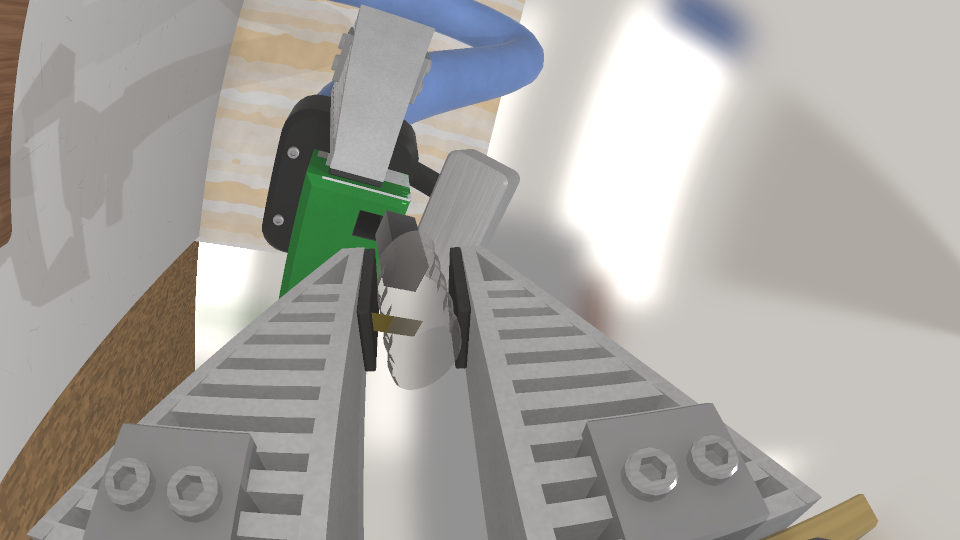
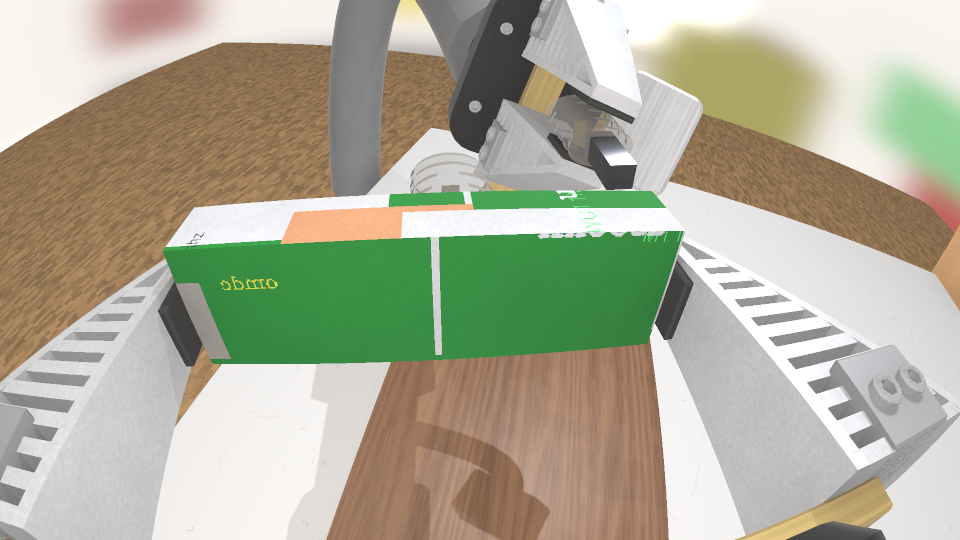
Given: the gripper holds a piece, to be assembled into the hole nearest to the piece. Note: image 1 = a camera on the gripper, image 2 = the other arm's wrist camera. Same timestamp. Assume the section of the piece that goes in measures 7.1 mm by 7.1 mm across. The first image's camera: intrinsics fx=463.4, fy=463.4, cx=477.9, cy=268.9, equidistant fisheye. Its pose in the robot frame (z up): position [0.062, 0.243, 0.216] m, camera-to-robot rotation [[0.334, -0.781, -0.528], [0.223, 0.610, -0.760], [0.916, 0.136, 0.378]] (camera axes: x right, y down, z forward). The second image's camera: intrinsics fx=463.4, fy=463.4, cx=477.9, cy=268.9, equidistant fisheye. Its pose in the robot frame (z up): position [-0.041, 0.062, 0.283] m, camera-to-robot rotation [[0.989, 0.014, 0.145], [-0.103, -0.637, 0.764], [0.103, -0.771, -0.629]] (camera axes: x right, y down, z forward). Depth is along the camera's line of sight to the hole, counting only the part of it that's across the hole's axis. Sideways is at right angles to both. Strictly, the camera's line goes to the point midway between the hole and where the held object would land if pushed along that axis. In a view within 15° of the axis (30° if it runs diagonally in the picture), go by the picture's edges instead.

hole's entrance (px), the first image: [370, 226]
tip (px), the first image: [394, 225]
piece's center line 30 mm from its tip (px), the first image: [416, 321]
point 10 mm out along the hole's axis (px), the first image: [369, 247]
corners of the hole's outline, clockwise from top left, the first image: [360, 210], [388, 218], [380, 241], [352, 234]
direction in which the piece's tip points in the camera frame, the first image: [-0.26, -0.65, 0.72]
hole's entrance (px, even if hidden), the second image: [598, 220]
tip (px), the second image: [622, 177]
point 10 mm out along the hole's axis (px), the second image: [584, 198]
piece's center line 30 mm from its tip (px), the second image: [583, 123]
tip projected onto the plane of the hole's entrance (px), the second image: [646, 208]
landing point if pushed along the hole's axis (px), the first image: [393, 195]
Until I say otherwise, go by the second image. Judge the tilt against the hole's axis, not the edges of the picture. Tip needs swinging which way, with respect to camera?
Toward the camera.
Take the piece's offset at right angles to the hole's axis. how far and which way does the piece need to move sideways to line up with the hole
10.0 mm left
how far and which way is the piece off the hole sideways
10.0 mm right
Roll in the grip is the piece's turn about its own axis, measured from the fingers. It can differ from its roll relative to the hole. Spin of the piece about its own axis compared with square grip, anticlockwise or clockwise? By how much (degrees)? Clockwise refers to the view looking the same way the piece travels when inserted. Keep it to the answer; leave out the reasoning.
clockwise, 24 degrees
